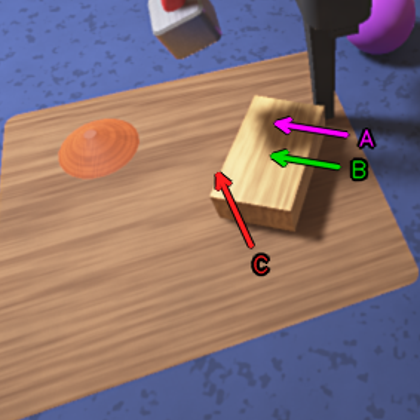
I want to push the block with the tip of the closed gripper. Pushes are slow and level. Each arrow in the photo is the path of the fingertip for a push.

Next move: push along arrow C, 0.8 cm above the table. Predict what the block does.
It slides, and turns clockwise by about 35° (seen from above).
